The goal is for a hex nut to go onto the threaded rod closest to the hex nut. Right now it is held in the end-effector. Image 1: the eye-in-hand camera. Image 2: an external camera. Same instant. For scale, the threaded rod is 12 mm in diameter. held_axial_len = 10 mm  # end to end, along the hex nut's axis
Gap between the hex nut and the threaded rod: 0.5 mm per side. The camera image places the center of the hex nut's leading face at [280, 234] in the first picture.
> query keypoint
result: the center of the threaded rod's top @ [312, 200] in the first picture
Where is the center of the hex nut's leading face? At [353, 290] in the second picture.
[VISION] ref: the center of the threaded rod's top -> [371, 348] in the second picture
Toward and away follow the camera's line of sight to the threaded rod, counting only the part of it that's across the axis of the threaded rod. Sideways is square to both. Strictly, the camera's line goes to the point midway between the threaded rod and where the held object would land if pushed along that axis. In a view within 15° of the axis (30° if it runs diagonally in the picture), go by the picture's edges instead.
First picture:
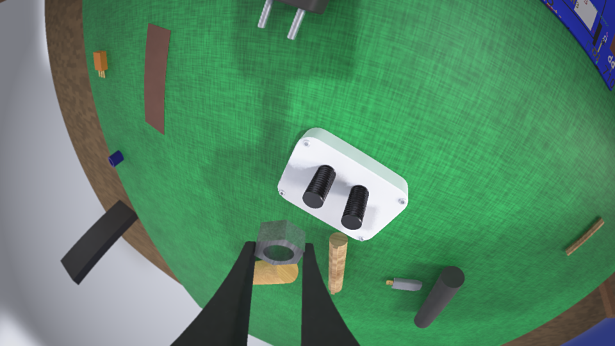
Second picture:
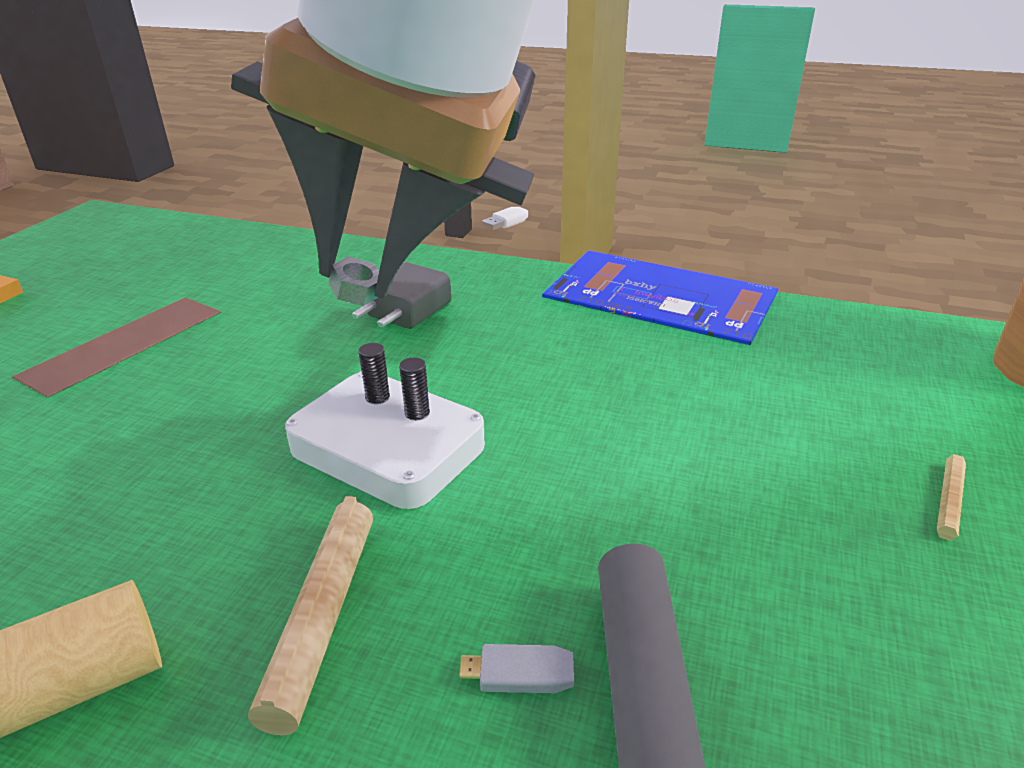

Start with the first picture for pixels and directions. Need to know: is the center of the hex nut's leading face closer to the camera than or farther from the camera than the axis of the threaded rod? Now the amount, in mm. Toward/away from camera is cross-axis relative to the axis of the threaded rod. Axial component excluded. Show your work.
The first picture: leading end at [280, 234], threaded rod at [312, 200]
The second picture: leading end at [353, 290], threaded rod at [371, 348]
Let g be the gap along the axis, d the offset away from the first picture's camera, and s the offset to the right in the first picture
s ≈ -5.8 mm
In the first picture it looks 19.5 mm out along the axis: 0.72 g + 0.7 d + 0.02 s = 19.5
In the second picture it looks 25.8 mm out along the axis: 0.86 g - 0.37 d - 0.34 s = 25.8
Solving: g = 27.6 mm, d = -0.3 mm
Answer: closer, 0.3 mm

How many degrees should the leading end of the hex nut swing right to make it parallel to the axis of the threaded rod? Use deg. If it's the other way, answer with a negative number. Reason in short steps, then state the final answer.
Leading end at [280, 234]
10 mm back along its center line: [278, 253]
If it were straight, that would be at [270, 251]
The difference has a component of 8.0 px right
At about 2.42 px/mm, that's 8.0 / 2.42 = 3.3 mm
Its back end leans asin(3.3 / 10) = 19° that way, so its leading end points left
Answer: 19
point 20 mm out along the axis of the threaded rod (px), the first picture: [298, 228]
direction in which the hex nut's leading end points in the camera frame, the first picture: [0.00, -0.64, 0.77]
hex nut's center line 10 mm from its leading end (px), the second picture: [358, 272]
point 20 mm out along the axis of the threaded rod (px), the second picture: [365, 309]
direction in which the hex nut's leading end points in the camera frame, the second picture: [-0.32, 0.72, 0.61]
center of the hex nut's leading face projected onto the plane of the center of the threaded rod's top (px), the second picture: [361, 345]
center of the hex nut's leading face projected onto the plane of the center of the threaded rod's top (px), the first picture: [302, 195]
